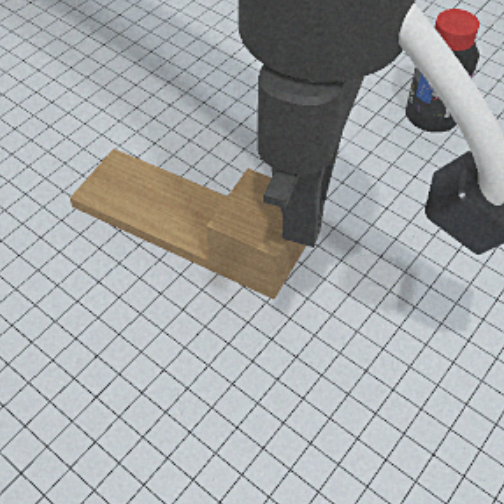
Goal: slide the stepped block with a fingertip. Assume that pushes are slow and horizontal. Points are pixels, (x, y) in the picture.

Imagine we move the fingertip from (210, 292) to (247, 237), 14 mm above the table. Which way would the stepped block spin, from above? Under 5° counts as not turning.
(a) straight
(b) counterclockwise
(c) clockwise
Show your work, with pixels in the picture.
In the picture, it goes mostly up.
The center of mass is at (225, 223).
The push's line passes right of the center of mass.
Pushing up, right of the center of mass, turns it counterclockwise.
Answer: b
